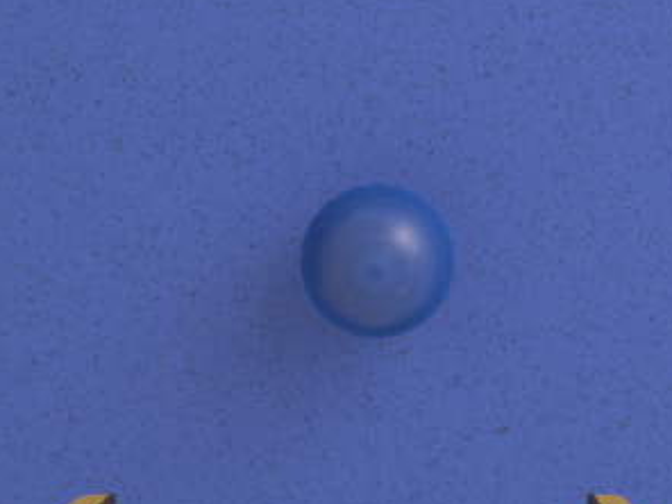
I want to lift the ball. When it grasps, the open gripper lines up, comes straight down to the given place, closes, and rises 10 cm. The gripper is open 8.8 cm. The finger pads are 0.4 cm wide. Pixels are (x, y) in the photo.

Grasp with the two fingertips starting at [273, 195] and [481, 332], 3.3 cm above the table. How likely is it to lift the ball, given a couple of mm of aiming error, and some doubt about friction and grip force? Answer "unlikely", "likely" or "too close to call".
likely
